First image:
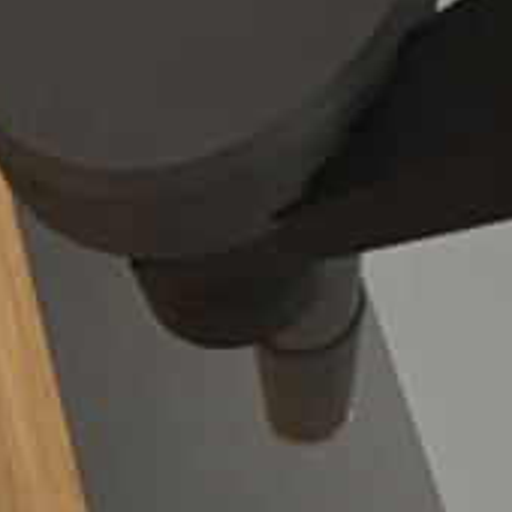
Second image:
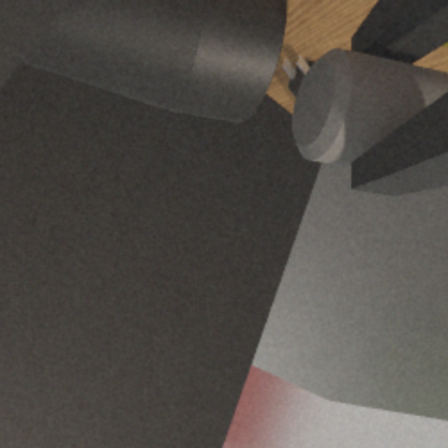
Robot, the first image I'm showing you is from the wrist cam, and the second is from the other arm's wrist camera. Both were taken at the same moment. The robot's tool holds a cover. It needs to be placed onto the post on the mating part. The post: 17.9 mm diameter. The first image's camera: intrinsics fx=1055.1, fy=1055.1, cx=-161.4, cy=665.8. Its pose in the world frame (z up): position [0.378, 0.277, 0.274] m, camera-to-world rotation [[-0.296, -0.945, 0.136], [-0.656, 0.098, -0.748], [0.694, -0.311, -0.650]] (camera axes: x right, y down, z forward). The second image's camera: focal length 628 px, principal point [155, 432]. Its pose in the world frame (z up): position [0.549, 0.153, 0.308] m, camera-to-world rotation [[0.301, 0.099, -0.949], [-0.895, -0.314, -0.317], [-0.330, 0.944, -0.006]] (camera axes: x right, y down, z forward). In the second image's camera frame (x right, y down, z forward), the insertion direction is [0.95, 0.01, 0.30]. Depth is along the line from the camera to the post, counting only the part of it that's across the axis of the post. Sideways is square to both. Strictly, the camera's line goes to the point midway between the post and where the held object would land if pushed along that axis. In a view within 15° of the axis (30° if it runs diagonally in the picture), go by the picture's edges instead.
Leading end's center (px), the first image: [234, 259]
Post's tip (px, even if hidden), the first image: [303, 182]
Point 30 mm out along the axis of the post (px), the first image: [301, 77]
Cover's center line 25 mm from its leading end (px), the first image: [220, 186]
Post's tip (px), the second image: [312, 104]
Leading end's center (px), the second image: [253, 45]
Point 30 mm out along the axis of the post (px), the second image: [150, 73]
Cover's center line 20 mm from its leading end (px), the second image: [150, 23]
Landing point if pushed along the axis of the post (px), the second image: [290, 53]
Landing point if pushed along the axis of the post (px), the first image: [238, 277]
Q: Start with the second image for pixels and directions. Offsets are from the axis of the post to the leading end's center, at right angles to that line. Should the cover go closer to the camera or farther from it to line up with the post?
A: Closer
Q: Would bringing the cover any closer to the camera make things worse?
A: No
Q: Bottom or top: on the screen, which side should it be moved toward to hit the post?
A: bottom
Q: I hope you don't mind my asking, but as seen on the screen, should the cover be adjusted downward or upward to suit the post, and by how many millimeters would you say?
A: Downward, 7.1 mm
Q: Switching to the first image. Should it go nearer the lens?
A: No
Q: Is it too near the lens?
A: Yes
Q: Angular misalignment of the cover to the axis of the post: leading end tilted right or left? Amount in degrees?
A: 0°
